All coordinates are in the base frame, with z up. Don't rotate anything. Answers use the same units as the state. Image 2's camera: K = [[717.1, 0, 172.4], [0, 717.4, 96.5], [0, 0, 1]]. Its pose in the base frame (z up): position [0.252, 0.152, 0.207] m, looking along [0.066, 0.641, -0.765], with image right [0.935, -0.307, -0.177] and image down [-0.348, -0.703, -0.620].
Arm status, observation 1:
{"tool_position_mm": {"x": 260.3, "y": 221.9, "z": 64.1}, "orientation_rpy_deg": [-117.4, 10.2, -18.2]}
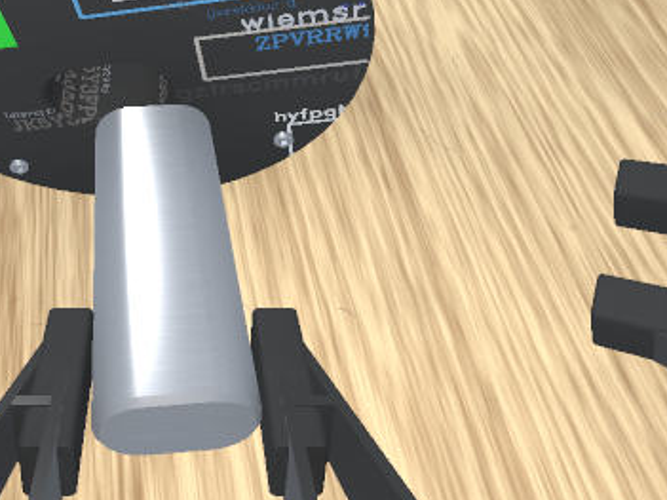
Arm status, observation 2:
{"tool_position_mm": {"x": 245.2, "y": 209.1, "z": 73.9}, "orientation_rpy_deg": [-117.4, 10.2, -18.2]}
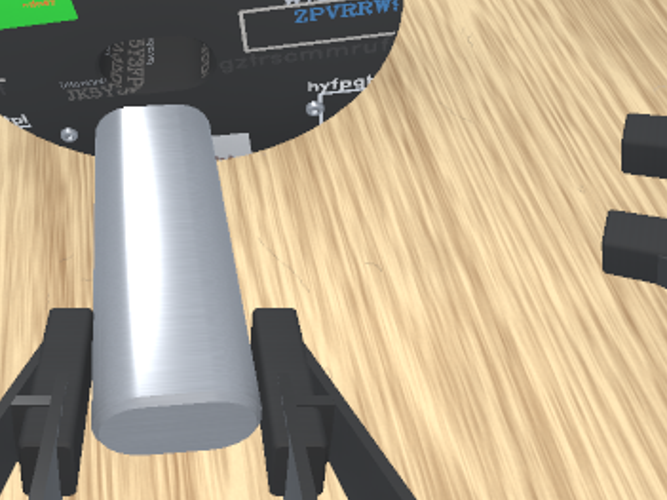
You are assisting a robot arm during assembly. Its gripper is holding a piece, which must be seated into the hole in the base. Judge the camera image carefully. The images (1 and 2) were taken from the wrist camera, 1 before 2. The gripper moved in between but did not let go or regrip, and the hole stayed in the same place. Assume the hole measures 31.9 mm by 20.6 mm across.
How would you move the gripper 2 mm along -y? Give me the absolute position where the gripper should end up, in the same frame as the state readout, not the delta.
{"x": 245.2, "y": 207.1, "z": 73.9}
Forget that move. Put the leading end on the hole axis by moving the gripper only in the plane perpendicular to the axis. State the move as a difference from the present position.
{"x": 0.0, "y": 0.0, "z": -1.4}
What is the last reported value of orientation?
[-117.4, 10.2, -18.2]
